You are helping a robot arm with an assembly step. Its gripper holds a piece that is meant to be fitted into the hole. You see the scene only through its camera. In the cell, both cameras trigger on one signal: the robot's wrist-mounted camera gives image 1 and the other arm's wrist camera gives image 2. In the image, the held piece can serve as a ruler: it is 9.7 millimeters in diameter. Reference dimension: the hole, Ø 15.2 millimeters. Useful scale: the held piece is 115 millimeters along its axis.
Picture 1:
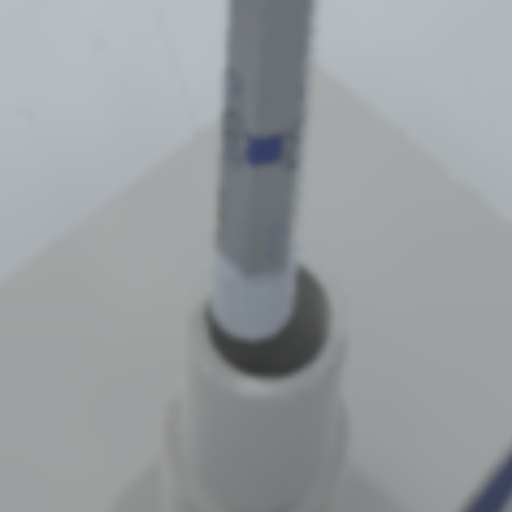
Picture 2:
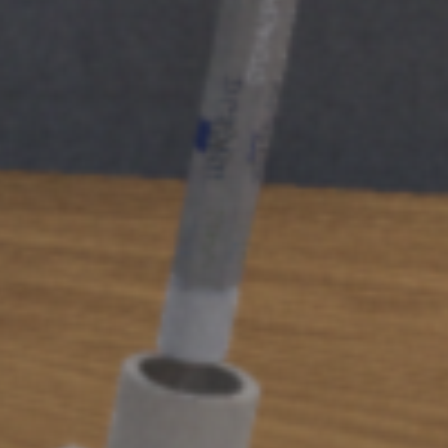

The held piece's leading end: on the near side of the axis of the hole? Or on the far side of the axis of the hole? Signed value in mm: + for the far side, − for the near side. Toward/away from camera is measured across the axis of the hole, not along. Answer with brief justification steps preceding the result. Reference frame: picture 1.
Picture 1: leading end at [251, 303], hole at [268, 314]
Picture 2: leading end at [189, 357], hole at [191, 375]
Let g be the gap along the axis, d the offset away from picture 1's camera, and s the offset to the right in picture 1
s ≈ -2.1 mm
In picture 1 it looks 0.9 mm out along the axis: 0.55 g + 0.84 d + 0.01 s = 0.9
In picture 2 it looks 2.5 mm out along the axis: 0.94 g + 0.08 d - 0.32 s = 2.5
Solving: g = 2.0 mm, d = -0.2 mm
So: -0.2
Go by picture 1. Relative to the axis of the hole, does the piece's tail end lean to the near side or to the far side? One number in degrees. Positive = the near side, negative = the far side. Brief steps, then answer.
If it were straight, the piece would be seen about 33° from end-on
It's seen about 33° from end-on
Its tail end leans 33 - 33 = 0°
So: 0
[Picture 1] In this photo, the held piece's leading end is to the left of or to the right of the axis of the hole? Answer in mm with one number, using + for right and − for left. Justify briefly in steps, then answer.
Leading end at [251, 303], hole at [268, 314]
Gap along the axis ≈ 1.9 mm
Pushed straight in, it lands at [250, 314]
Its miss has a component of 17.6 px left
Scale that way ≈ 8.4 px/mm
Offset = 17.6 / 8.4 = 2.1 mm
So: -2.1
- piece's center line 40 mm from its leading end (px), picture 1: [270, 57]
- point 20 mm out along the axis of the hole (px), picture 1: [279, 200]
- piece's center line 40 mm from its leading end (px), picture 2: [244, 76]
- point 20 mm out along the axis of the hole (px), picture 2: [219, 238]
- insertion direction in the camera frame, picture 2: [-0.18, 0.92, 0.34]
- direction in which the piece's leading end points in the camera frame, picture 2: [-0.18, 0.92, 0.34]
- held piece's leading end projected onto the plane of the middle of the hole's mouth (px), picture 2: [187, 370]
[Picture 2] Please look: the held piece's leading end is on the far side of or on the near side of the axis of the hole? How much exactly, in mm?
far side, 2.0 mm
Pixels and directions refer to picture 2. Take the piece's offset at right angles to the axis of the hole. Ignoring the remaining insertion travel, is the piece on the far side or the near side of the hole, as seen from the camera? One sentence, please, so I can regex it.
It is on the far side.
